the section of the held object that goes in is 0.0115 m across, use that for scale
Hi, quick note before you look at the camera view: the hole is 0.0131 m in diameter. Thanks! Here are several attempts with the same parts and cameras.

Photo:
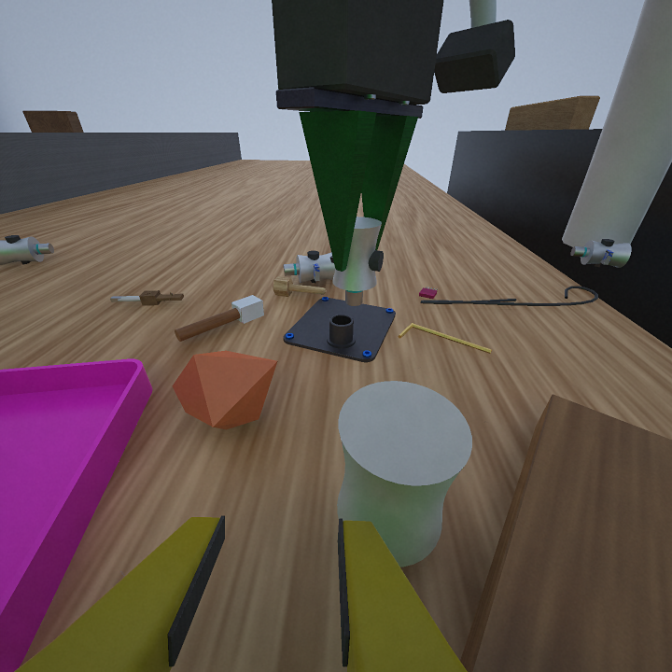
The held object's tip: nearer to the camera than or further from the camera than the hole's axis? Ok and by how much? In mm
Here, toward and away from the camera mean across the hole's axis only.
nearer, 5.0 mm

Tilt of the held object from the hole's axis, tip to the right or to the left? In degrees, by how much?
0 deg
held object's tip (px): (353, 302)
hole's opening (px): (341, 319)
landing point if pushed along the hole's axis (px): (352, 323)
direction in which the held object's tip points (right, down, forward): [-0.01, 0.84, 0.54]

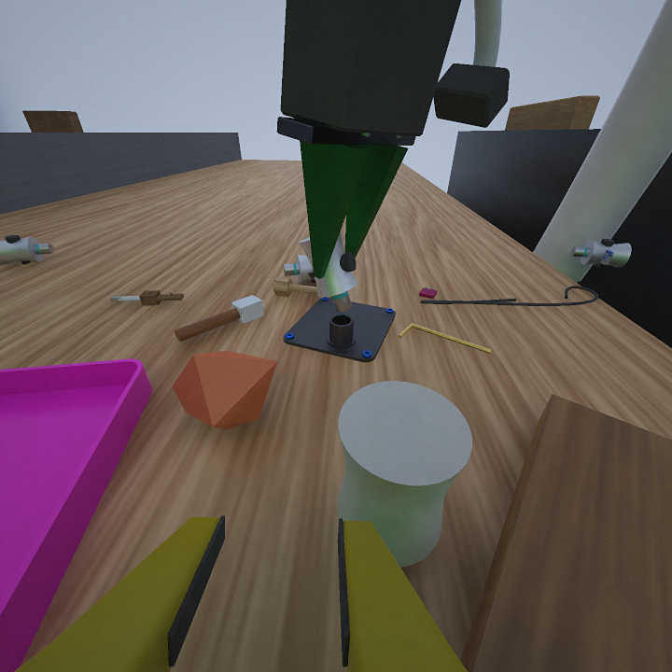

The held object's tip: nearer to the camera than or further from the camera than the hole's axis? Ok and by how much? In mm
further, 0.3 mm

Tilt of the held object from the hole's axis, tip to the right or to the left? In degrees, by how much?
right, 19 deg
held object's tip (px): (344, 308)
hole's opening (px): (341, 319)
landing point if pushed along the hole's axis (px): (344, 319)
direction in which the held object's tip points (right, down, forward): [0.31, 0.88, 0.36]

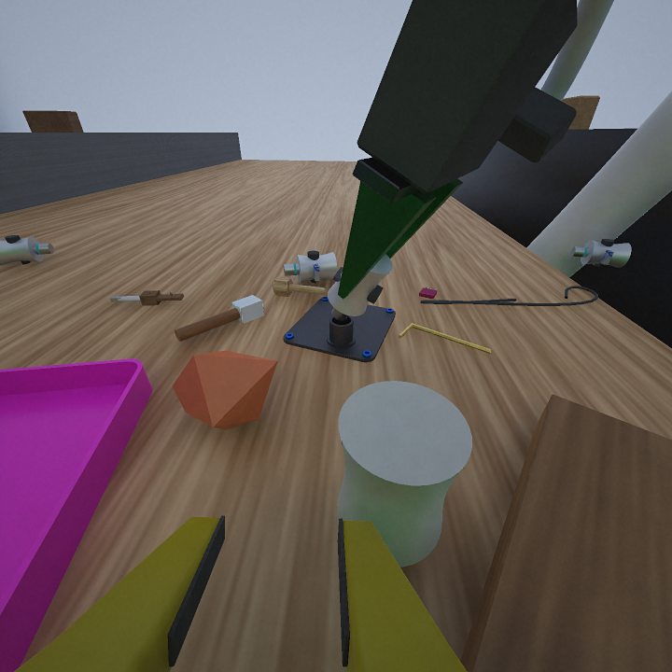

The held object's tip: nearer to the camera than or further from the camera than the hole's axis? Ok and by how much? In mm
further, 1.1 mm

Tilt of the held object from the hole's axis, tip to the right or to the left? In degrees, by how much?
left, 21 deg
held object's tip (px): (339, 314)
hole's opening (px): (341, 319)
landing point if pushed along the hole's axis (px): (339, 319)
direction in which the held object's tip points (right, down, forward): [-0.37, 0.61, 0.70]

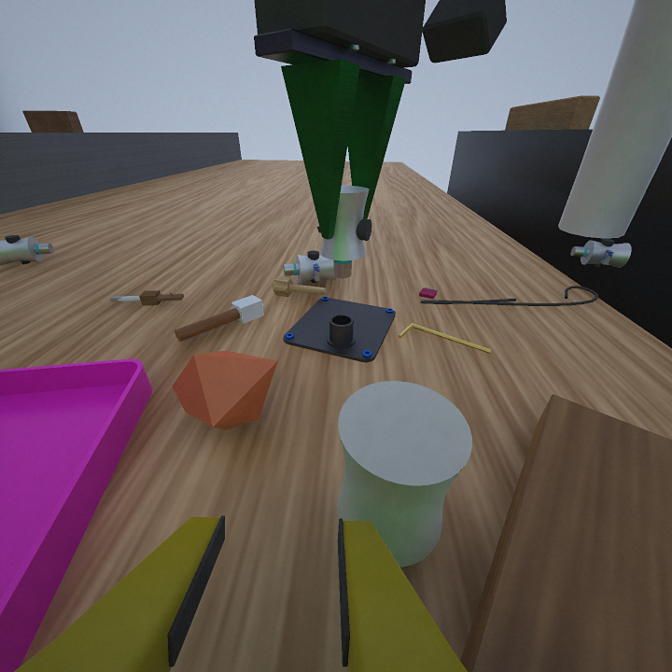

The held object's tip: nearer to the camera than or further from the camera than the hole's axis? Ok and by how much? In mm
further, 0.8 mm

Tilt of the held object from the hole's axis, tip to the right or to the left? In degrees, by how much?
0 deg
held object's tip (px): (342, 275)
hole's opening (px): (341, 319)
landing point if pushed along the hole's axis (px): (341, 319)
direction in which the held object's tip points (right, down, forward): [-0.01, 0.84, 0.54]

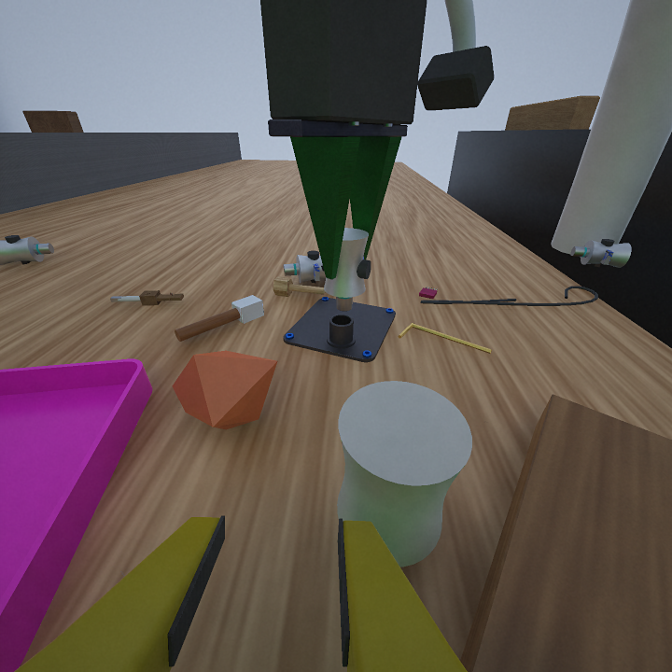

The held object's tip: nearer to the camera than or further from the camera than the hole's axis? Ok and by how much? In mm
further, 4.8 mm

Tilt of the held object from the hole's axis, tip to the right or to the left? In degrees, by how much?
0 deg
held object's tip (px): (344, 307)
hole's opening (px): (341, 319)
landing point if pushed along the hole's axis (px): (344, 316)
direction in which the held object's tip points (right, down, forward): [-0.01, 0.84, 0.54]

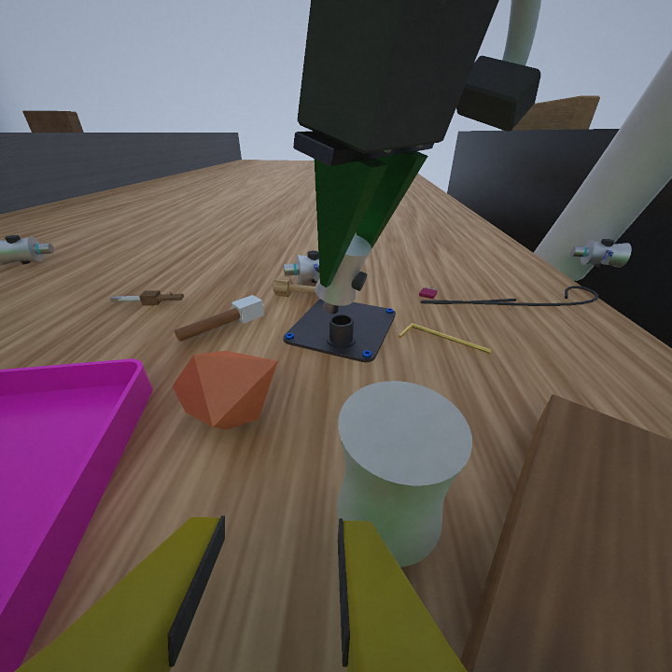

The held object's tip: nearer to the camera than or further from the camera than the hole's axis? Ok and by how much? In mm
further, 4.2 mm

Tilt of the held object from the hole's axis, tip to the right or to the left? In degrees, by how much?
left, 12 deg
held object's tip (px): (330, 308)
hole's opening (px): (341, 319)
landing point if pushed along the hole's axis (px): (331, 316)
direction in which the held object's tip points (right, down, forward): [-0.22, 0.70, 0.67]

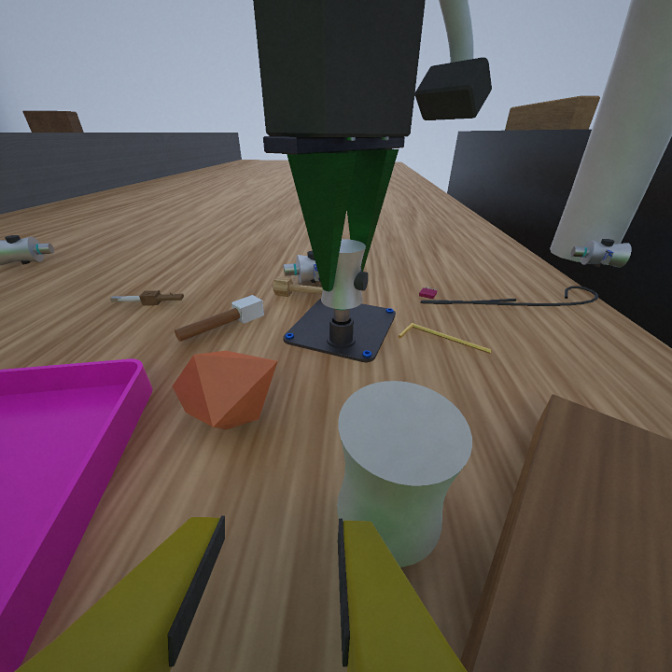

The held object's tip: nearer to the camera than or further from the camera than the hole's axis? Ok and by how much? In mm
0.0 mm

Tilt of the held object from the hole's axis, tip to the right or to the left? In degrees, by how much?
0 deg
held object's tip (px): (341, 318)
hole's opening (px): (341, 319)
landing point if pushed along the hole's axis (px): (341, 319)
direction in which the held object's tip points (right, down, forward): [-0.01, 0.84, 0.54]

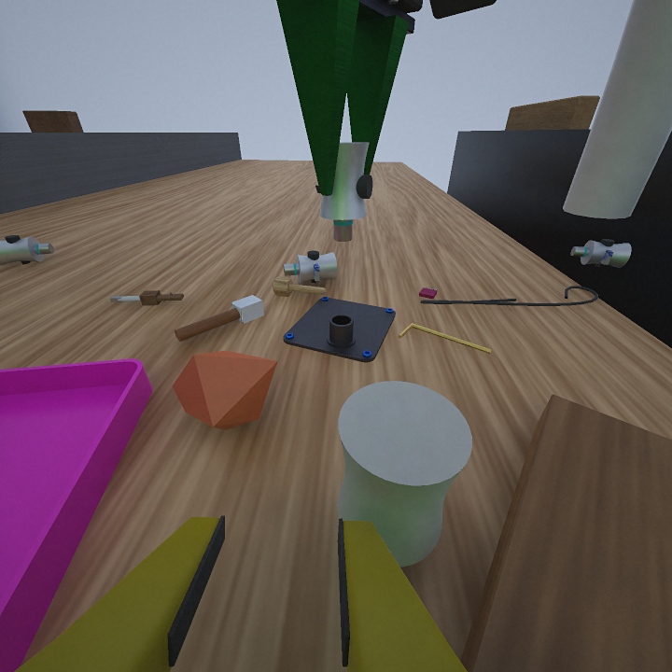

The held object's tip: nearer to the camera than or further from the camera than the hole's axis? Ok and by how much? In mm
further, 4.4 mm

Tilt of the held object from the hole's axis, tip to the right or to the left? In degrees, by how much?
right, 1 deg
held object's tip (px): (343, 239)
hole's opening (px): (341, 319)
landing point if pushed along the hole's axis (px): (341, 316)
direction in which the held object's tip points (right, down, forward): [0.01, 0.84, 0.54]
